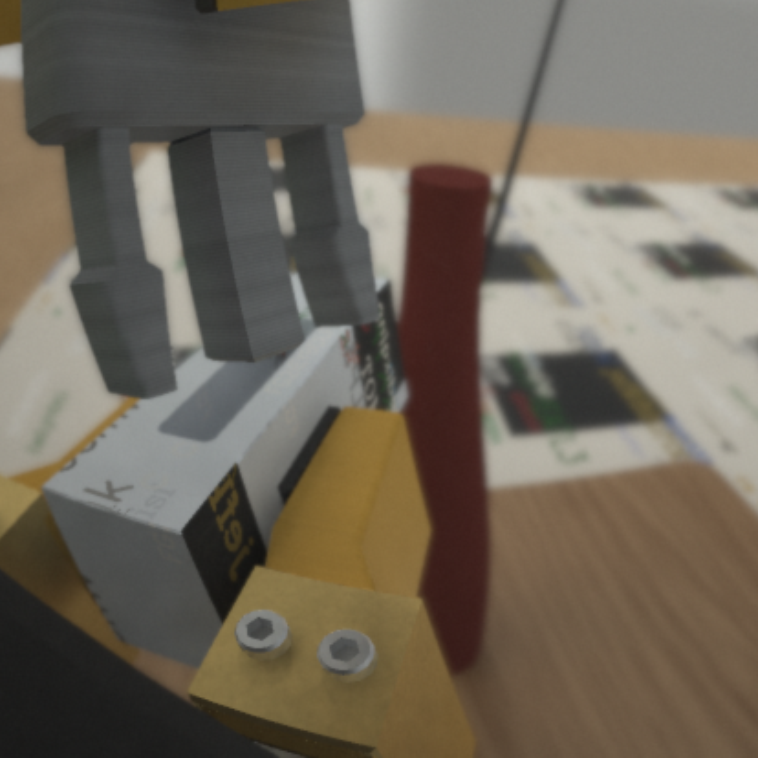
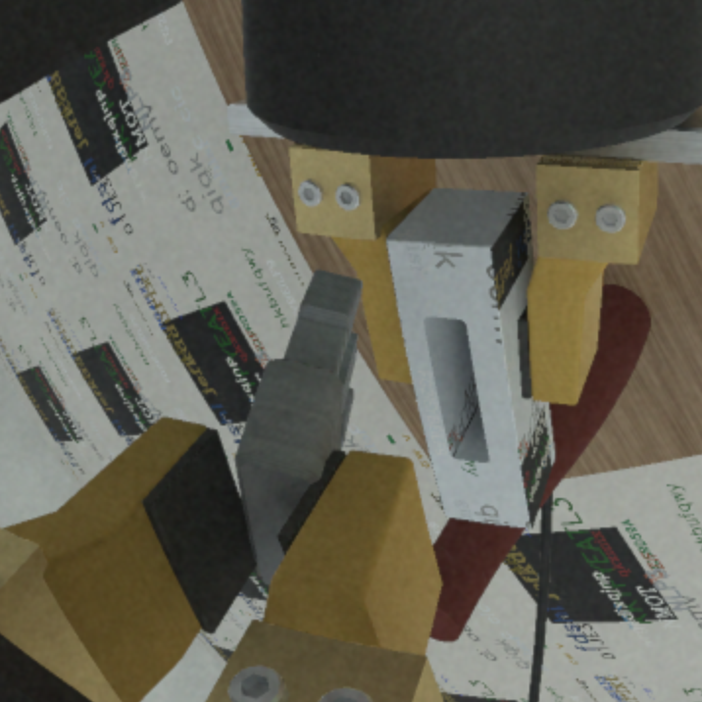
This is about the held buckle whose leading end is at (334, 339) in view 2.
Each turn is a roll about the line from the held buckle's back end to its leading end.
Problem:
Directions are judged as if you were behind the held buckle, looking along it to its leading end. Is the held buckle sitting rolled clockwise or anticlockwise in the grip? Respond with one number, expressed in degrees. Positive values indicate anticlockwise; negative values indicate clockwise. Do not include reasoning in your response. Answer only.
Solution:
-19
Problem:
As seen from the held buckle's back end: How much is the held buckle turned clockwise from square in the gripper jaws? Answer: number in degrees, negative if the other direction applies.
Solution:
19
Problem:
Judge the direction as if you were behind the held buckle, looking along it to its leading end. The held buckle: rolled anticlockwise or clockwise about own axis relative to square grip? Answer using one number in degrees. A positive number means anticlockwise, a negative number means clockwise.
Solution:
-19
